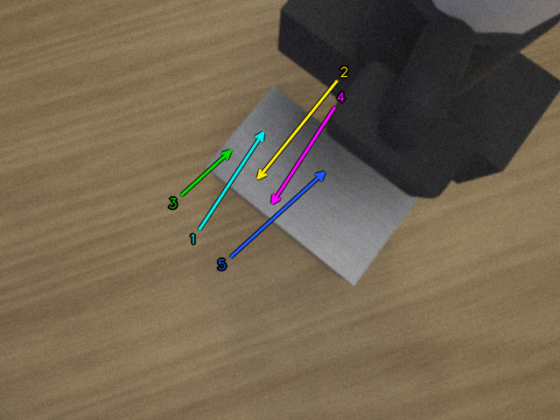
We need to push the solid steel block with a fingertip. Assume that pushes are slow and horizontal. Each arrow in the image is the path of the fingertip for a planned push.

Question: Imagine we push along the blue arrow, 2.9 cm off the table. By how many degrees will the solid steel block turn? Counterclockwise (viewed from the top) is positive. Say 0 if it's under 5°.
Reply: 0
